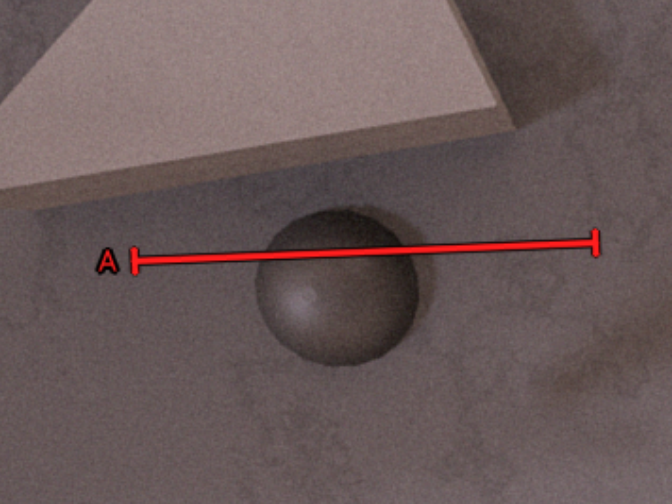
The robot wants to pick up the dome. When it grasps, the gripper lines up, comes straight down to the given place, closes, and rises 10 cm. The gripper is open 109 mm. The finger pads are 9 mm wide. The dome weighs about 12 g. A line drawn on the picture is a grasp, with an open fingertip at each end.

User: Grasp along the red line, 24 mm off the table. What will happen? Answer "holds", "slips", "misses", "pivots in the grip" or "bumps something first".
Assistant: misses
